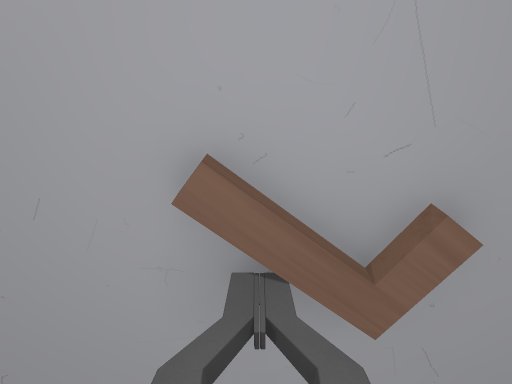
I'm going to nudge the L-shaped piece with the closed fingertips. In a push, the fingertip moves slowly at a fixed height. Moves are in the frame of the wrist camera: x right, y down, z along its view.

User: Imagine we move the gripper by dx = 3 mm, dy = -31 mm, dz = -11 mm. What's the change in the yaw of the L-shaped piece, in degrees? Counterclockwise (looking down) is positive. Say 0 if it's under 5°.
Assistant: -28

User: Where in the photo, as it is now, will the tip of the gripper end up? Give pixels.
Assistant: [267, 210]

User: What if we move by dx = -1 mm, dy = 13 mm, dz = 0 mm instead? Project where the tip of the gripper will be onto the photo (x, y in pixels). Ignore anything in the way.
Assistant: [257, 313]
